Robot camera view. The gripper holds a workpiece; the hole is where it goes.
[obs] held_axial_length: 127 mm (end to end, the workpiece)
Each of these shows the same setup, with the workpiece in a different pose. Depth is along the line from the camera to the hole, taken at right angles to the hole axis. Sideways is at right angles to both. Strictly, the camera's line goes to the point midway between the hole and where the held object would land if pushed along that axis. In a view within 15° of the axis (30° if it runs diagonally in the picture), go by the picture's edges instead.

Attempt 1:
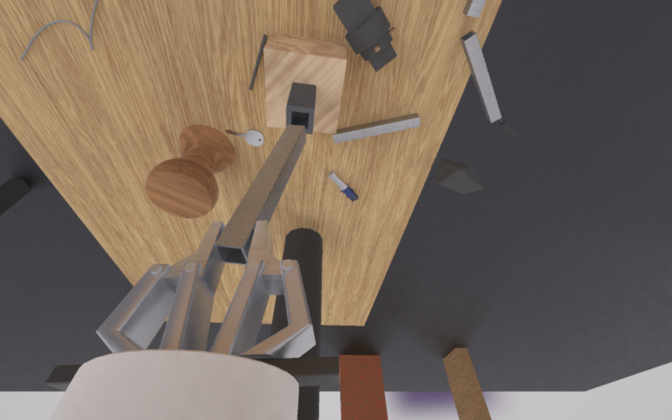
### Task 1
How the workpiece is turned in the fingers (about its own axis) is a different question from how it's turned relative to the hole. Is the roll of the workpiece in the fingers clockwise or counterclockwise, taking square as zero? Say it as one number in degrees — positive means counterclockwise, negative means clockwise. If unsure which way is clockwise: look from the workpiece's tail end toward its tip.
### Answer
0
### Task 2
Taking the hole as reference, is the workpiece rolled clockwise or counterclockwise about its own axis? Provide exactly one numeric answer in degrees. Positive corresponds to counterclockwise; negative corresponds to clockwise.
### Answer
9
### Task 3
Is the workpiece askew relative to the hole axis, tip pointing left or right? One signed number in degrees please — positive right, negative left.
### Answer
10
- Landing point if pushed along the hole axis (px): (300, 110)

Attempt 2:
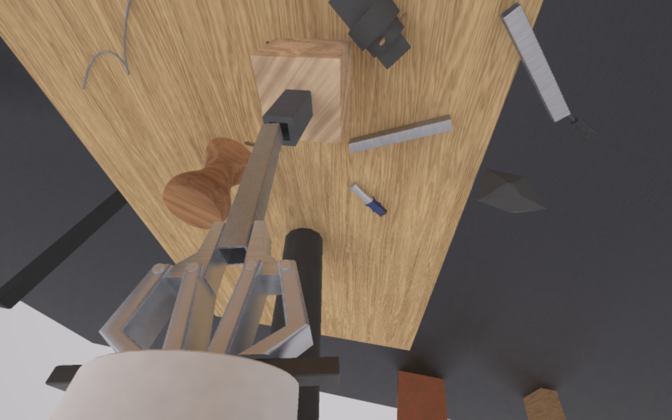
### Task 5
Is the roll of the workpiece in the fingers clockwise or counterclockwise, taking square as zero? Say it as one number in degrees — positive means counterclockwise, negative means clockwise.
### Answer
3
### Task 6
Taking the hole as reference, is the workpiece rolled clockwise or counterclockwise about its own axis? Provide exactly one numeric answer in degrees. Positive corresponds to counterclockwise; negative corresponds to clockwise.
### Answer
3
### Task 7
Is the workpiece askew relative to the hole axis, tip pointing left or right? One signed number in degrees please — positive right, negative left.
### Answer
-9
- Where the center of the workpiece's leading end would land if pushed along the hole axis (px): (276, 127)

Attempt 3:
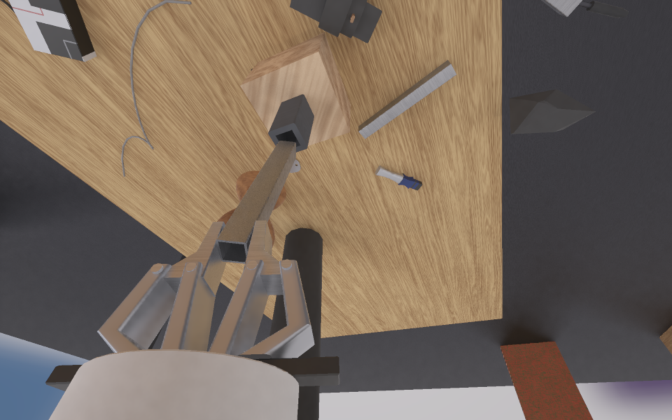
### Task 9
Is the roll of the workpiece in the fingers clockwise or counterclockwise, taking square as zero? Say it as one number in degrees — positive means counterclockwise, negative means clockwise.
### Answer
-6
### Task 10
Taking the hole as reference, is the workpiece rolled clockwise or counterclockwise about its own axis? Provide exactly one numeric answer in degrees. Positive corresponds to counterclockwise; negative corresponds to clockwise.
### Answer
-25
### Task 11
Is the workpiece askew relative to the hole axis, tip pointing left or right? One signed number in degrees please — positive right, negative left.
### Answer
5
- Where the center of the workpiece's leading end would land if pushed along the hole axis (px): (289, 143)

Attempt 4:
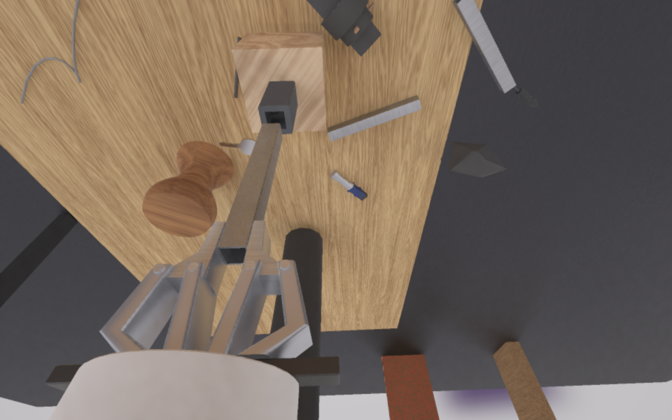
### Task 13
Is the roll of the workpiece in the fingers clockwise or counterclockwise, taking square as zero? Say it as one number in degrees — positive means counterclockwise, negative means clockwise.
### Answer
0
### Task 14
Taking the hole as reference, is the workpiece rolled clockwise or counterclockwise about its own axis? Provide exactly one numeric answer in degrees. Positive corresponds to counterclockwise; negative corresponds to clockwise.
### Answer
0
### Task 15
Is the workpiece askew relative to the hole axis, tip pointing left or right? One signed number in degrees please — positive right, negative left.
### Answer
0
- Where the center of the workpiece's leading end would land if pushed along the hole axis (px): (275, 120)

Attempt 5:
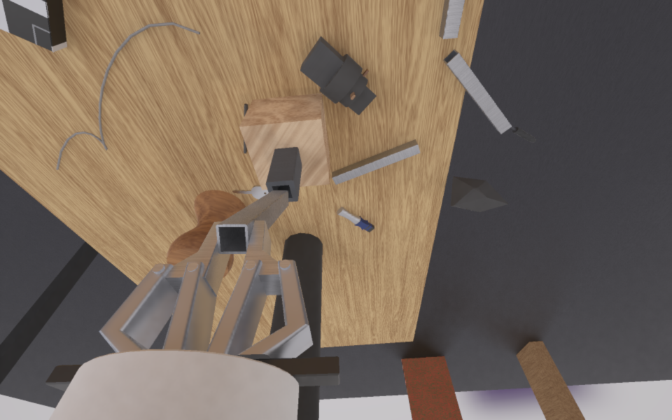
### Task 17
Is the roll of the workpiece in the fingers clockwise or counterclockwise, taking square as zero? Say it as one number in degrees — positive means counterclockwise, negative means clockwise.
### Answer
-2
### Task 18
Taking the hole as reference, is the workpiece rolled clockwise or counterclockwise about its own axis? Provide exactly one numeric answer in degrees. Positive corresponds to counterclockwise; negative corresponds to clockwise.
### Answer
-6
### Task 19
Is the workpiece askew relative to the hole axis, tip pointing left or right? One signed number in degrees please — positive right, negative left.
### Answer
8
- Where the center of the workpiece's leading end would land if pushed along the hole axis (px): (281, 190)

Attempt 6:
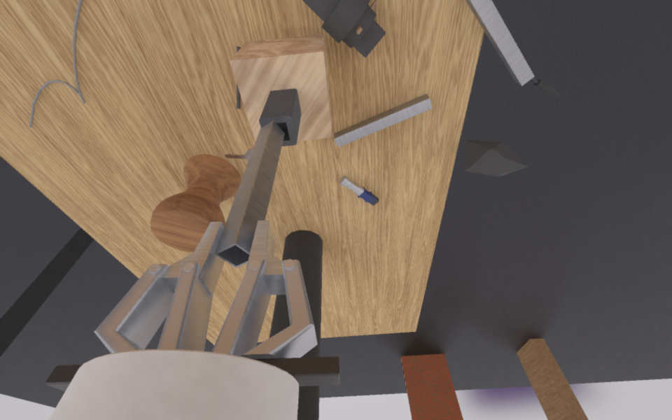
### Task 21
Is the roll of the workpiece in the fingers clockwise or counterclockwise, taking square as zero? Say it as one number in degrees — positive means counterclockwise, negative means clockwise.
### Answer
31
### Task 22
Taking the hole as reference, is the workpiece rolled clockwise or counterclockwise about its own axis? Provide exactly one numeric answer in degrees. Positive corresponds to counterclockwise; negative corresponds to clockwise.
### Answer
27
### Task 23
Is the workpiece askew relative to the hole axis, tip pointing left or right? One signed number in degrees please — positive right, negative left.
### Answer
0
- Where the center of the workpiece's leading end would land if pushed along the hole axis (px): (272, 130)

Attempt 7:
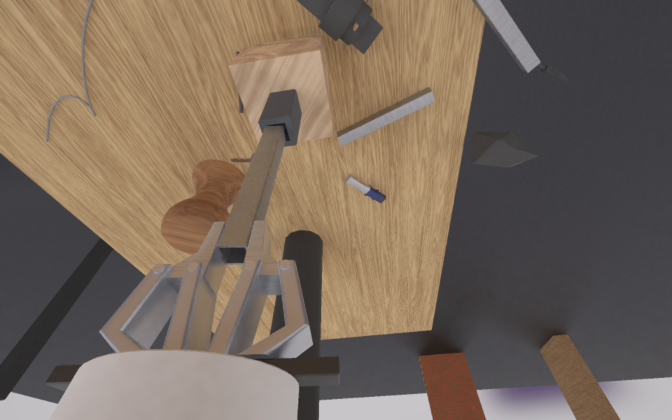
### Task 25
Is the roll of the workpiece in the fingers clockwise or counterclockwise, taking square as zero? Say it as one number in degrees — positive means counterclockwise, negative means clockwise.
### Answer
0
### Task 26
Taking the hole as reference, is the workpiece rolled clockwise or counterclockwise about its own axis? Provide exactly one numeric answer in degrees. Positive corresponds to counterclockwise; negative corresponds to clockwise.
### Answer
-7
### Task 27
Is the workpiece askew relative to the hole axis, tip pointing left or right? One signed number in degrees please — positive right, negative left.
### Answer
1
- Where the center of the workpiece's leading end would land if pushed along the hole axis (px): (276, 132)

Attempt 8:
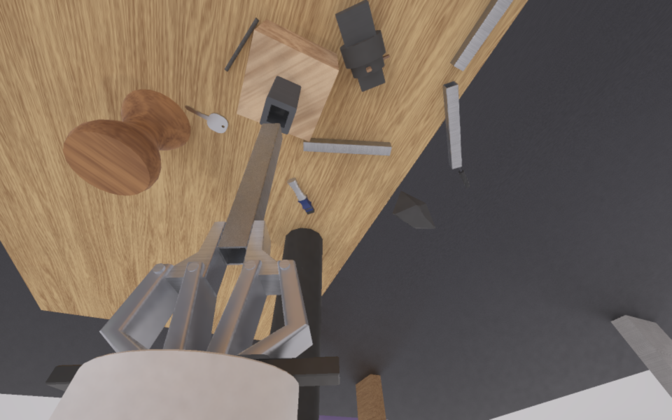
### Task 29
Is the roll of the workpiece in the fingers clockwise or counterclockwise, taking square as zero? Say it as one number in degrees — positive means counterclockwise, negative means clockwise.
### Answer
0
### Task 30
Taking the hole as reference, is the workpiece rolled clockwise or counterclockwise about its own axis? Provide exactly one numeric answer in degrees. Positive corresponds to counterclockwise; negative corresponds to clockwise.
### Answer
25
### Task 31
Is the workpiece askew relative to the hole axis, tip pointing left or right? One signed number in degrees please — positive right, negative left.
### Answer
-1
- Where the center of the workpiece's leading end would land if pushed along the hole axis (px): (276, 120)
